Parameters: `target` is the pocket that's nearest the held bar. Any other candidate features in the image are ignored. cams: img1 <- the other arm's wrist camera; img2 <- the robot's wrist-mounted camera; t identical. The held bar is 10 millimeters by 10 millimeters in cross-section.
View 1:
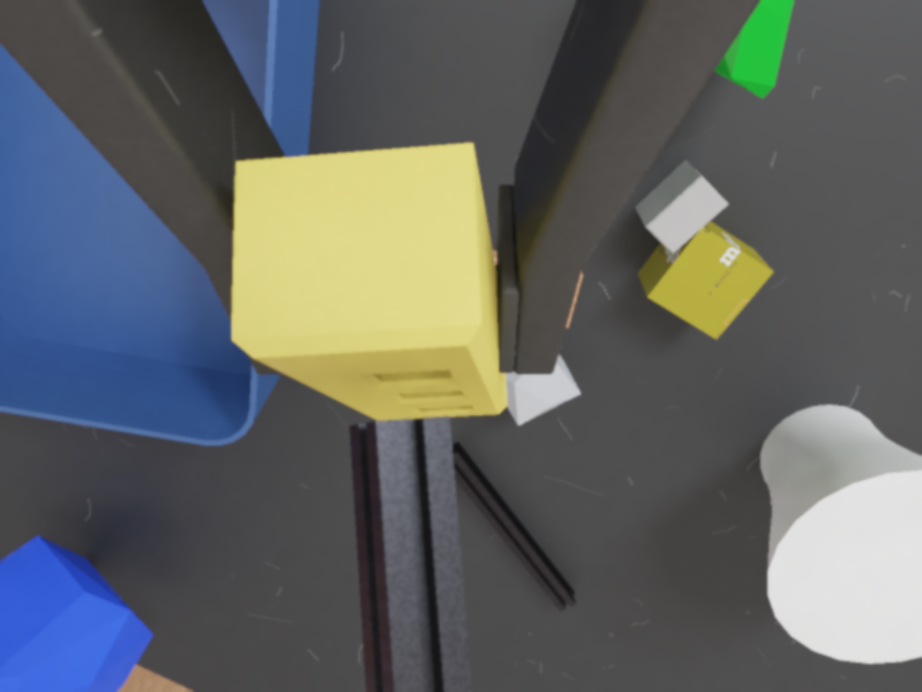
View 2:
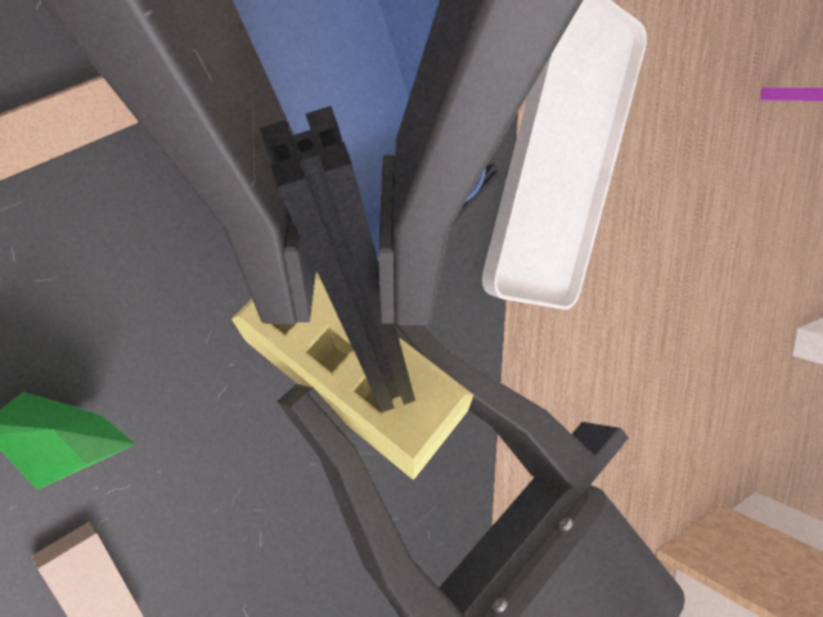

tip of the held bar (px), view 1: (398, 420)
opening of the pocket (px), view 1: (411, 379)
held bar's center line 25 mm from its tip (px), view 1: (412, 620)
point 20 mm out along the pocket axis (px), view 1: (415, 528)
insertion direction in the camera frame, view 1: [-0.04, -0.97, 0.22]
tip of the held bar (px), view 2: (393, 390)
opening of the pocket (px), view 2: (378, 387)
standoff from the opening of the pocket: 6.2 mm
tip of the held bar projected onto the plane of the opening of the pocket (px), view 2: (394, 396)
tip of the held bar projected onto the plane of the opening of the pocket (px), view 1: (397, 374)

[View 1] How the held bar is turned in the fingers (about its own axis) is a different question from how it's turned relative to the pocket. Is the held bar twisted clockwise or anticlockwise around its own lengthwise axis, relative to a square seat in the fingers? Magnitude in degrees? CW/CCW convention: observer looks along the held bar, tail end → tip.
anticlockwise, 19°

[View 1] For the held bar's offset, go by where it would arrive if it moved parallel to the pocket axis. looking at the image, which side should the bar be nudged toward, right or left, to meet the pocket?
right

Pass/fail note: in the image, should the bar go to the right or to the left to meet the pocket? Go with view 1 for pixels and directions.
To the right

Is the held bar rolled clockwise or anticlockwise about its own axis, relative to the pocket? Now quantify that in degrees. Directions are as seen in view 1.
clockwise, 32°

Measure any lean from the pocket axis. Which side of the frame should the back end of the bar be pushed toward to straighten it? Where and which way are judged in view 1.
Left

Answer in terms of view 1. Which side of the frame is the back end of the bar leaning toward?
Right

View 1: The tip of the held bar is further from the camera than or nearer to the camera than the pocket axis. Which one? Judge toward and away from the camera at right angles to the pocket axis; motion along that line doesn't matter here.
nearer

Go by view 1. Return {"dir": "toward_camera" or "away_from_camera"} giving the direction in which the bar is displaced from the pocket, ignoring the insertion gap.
{"dir": "toward_camera"}

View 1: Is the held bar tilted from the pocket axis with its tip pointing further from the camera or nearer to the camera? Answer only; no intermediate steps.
nearer
